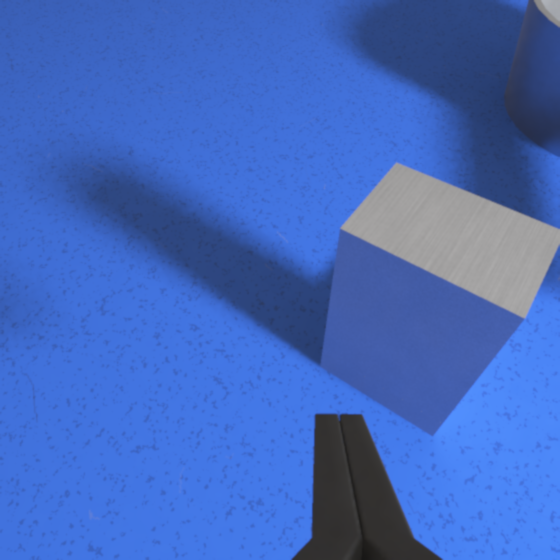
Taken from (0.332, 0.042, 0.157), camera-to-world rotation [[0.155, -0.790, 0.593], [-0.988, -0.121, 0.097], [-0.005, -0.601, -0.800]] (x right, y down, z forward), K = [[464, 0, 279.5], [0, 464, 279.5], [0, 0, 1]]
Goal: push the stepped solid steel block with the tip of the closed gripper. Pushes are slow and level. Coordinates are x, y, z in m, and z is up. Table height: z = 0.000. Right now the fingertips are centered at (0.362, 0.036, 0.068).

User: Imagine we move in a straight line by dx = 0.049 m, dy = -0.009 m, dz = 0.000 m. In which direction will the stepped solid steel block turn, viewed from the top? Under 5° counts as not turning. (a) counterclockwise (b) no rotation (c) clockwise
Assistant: c
